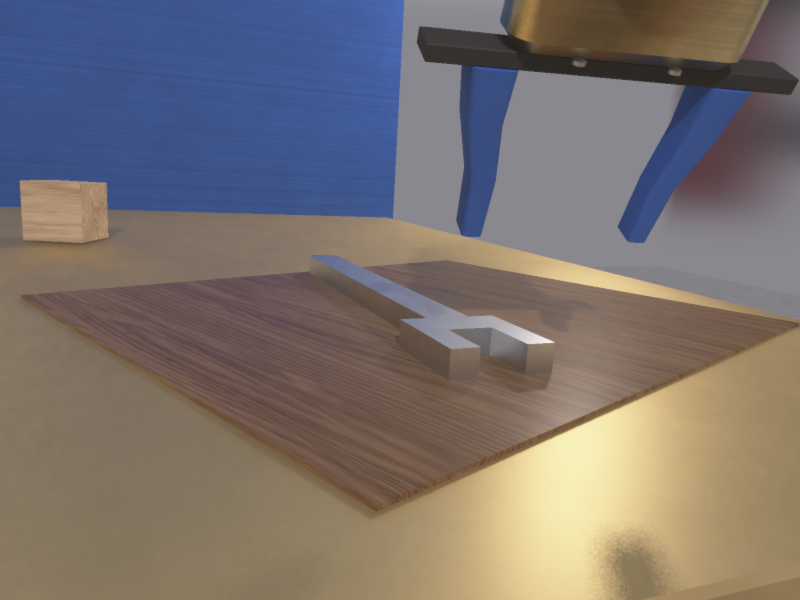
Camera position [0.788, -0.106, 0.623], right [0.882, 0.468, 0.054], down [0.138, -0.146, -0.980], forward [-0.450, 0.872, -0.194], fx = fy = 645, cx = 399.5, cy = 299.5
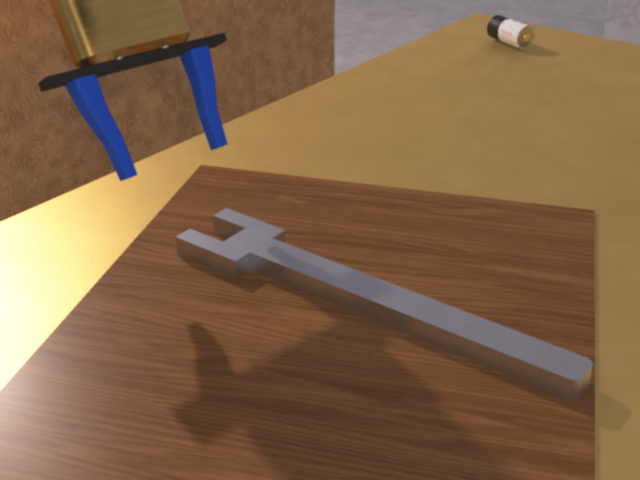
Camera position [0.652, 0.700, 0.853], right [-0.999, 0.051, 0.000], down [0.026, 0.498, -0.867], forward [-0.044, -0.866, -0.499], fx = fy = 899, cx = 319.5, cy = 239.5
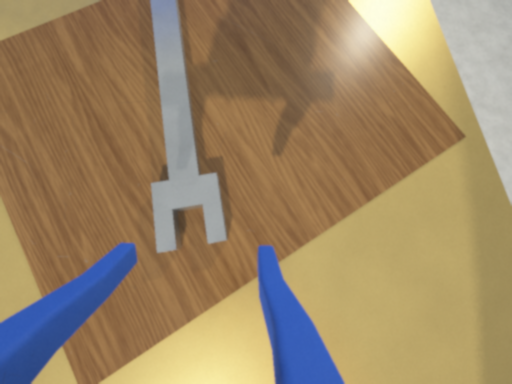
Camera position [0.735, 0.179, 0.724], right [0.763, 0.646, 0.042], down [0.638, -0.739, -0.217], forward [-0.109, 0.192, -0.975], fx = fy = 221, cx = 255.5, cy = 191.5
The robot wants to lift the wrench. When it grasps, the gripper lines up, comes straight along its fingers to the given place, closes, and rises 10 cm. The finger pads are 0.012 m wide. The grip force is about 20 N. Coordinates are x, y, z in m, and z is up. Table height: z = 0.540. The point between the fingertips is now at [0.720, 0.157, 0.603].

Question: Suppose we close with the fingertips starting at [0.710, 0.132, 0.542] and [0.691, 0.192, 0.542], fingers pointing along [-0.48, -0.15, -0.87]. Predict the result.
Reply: A finger hits the wrench on the way in.
